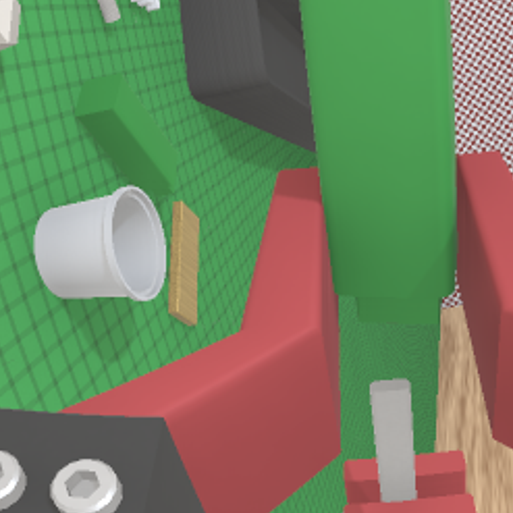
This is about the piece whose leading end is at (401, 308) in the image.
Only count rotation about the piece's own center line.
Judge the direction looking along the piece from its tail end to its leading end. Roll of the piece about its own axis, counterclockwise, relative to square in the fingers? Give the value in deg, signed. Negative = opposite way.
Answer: -10

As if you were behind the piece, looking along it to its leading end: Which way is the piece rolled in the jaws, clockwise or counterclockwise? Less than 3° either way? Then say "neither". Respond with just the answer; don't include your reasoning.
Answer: Clockwise

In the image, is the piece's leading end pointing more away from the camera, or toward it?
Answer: Away
